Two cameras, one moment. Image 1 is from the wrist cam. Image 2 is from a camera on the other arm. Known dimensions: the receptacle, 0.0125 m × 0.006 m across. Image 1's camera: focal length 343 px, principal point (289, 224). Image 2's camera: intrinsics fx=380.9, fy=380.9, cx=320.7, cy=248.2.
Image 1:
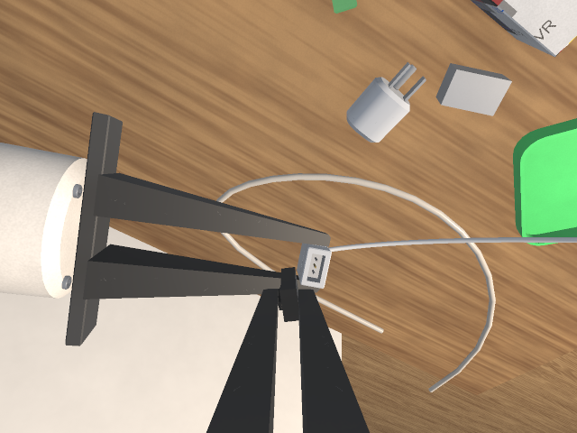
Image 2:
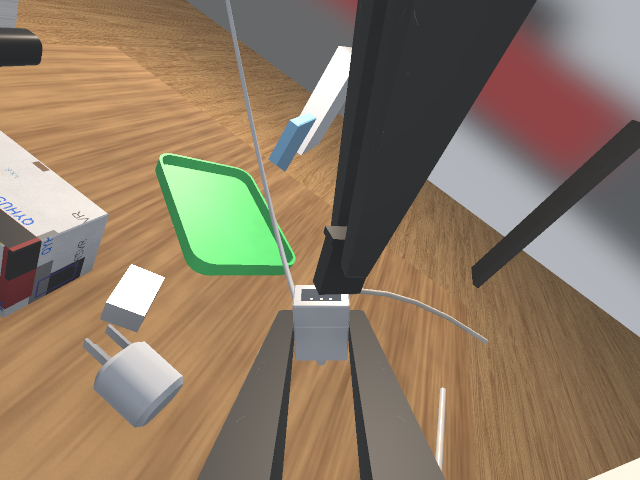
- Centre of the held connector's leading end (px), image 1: (290, 280)
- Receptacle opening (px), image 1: (316, 268)
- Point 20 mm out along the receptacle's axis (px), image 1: (322, 282)
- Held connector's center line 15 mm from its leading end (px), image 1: (290, 301)
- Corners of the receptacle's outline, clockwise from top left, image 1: (312, 253), (325, 255), (319, 283), (306, 280)
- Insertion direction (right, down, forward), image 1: [-0.05, -0.14, 0.99]
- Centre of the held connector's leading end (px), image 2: (336, 288)
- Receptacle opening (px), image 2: (321, 294)
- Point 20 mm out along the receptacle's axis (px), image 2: (321, 239)
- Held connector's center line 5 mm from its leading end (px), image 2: (341, 273)
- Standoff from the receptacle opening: 11.5 mm
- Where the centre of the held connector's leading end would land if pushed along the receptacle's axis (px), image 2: (335, 320)
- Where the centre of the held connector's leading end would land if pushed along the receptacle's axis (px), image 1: (288, 272)

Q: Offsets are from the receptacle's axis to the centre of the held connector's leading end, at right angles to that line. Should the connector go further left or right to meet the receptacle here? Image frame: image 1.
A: right

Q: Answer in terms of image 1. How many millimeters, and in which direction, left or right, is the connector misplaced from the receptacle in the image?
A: 12.0 mm, left

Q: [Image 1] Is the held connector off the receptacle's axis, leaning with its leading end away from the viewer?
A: No

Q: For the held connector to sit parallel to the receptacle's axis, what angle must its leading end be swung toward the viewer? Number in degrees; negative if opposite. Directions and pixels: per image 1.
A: -12

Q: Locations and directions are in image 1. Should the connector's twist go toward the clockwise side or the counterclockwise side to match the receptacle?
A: clockwise

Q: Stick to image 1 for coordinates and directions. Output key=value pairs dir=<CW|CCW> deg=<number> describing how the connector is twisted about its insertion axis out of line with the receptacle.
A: dir=CCW deg=19

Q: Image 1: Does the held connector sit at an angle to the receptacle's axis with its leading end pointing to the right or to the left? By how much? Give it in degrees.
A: Right, 7 degrees

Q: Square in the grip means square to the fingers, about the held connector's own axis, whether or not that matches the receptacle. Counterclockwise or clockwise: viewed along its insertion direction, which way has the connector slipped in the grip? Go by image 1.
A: It has slipped counterclockwise in the grip.
